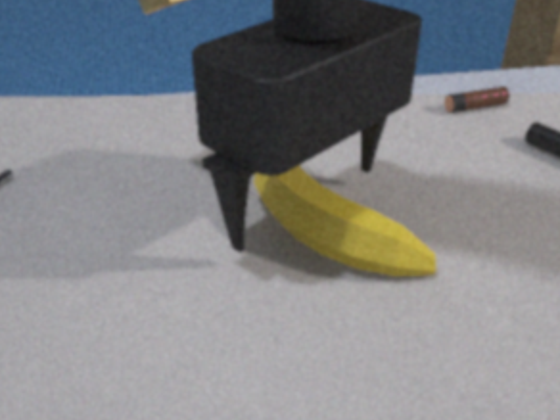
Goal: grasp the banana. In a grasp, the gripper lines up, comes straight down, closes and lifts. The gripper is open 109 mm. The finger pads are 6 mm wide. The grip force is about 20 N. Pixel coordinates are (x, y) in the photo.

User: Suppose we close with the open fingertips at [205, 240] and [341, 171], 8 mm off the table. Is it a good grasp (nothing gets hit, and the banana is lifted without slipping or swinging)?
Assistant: Yes.
